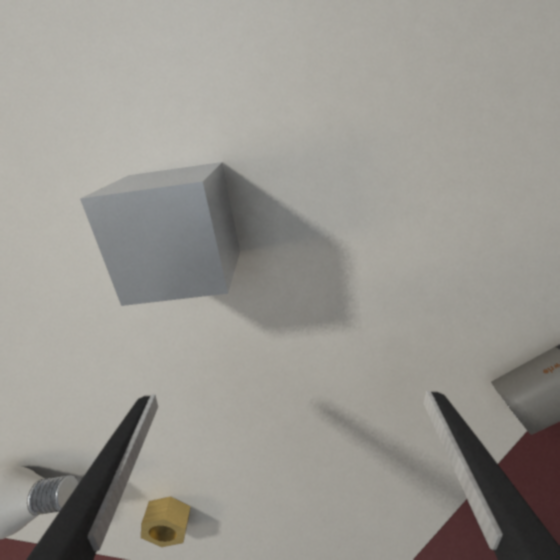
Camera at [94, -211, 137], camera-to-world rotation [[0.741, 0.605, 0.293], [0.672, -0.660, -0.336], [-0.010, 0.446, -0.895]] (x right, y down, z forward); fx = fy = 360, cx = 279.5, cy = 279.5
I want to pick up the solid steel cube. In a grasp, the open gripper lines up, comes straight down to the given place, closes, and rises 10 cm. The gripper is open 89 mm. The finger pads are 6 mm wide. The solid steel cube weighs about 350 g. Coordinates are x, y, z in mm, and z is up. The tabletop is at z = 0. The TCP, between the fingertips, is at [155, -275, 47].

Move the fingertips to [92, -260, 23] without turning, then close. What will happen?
It's held firmly, and lifts cleanly.

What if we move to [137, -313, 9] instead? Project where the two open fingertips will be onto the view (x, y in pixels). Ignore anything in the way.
[102, 364] and [300, 361]

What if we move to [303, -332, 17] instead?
[331, 545] and [486, 544]

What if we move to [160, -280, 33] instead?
[171, 385] and [408, 381]

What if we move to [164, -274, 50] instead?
[177, 419] and [447, 416]

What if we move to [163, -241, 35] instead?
[243, 330] and [508, 326]

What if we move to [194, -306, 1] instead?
[215, 404] and [390, 402]

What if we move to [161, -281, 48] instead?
[161, 419] and [422, 416]
